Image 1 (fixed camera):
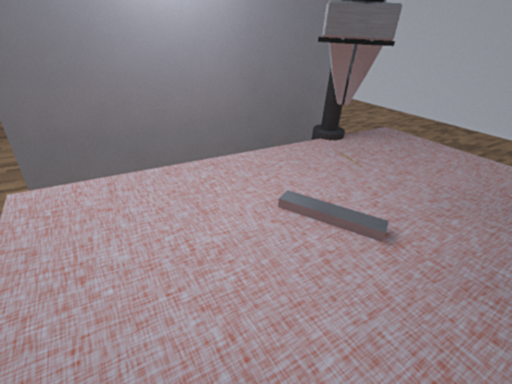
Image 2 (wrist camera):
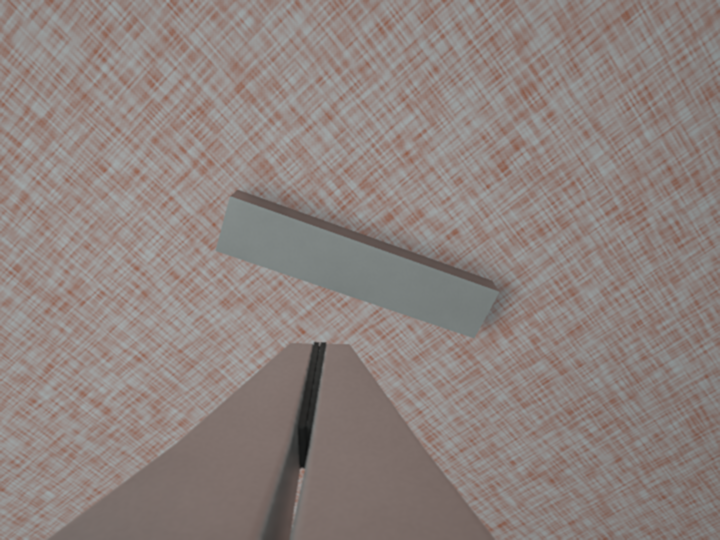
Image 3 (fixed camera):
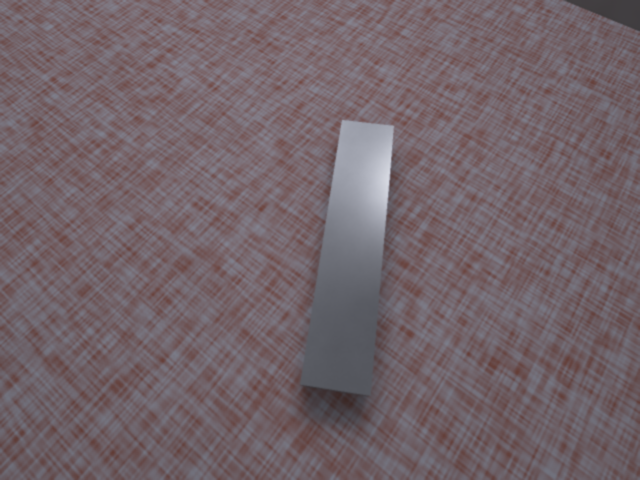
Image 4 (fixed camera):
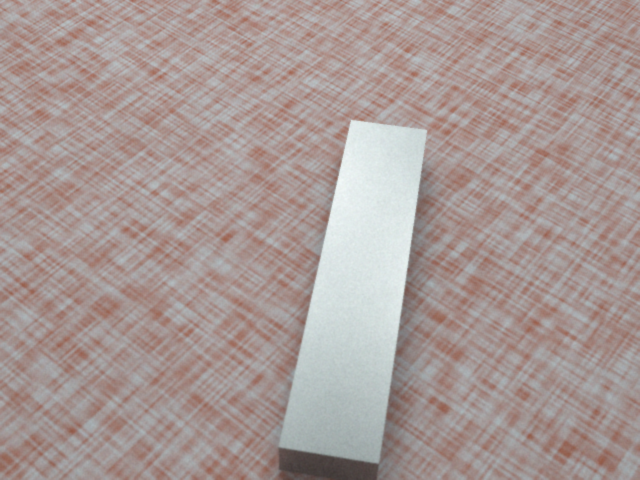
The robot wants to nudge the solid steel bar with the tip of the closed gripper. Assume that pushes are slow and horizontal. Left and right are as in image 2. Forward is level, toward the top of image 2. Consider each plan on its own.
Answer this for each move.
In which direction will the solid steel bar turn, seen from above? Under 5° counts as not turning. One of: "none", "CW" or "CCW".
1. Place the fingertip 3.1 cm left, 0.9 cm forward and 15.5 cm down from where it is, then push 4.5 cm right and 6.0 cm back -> CCW
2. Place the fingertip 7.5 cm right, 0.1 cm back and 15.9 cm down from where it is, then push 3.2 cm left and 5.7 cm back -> CW
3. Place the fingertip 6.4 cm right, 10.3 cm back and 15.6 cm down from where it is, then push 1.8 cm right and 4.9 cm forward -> CCW
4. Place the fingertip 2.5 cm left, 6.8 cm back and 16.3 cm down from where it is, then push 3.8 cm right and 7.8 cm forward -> CW
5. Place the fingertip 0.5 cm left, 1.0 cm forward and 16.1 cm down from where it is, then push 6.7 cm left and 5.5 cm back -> CCW
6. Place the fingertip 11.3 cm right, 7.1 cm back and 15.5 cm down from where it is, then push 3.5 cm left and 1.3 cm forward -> none
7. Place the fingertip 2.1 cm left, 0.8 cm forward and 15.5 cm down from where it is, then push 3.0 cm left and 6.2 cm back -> CCW
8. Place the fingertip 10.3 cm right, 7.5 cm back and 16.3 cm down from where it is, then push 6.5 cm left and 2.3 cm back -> CW
